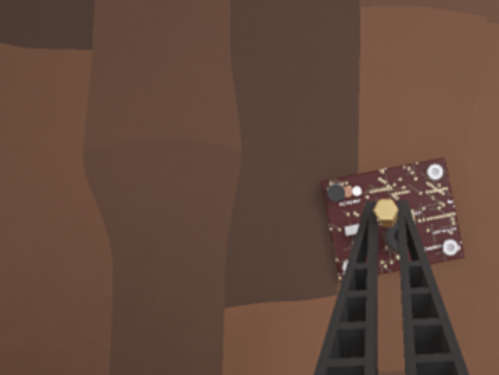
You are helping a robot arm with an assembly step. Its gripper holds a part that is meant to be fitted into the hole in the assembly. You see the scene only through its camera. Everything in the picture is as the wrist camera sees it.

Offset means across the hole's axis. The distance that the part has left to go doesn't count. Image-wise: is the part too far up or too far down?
Too far up
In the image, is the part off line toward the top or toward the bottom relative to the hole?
Toward the top
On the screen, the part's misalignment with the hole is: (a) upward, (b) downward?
(a) upward
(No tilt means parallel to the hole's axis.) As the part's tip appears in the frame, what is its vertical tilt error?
Tip tilted down
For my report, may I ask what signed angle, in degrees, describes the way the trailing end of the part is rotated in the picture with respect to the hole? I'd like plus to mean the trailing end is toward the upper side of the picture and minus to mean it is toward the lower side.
+2°
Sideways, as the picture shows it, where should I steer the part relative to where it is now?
Further right
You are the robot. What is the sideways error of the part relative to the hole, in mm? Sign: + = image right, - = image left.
-6.6 mm
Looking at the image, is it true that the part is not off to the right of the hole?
Yes
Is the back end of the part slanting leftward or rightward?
It slants leftward.
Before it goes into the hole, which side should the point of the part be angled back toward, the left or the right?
It should be angled back toward the left.
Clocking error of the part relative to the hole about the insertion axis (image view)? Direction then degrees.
CW 9 deg
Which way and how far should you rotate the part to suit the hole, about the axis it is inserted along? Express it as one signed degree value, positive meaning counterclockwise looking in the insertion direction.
+9°
